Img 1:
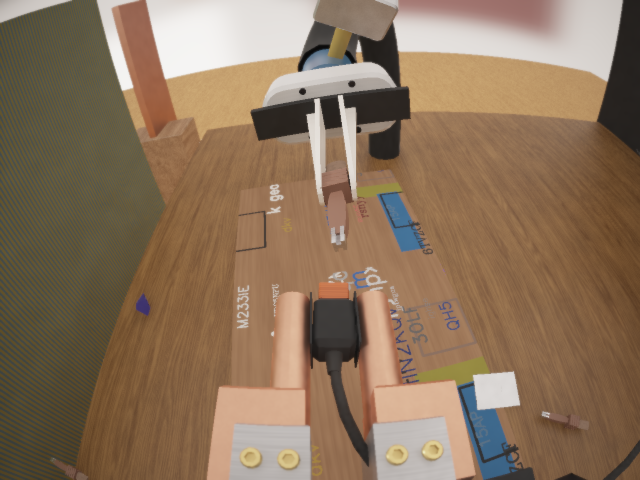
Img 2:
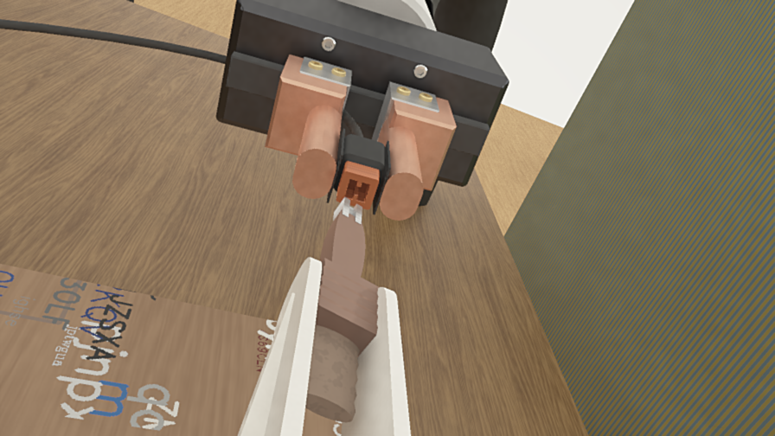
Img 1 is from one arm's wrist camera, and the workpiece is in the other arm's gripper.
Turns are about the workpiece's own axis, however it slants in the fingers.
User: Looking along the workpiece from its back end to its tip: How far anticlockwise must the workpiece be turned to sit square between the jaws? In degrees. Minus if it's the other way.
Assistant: 7

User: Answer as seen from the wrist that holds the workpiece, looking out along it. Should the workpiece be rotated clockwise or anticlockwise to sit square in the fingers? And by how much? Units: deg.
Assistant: anticlockwise, 7 deg

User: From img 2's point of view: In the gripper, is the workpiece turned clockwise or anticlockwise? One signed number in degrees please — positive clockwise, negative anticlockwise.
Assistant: 7
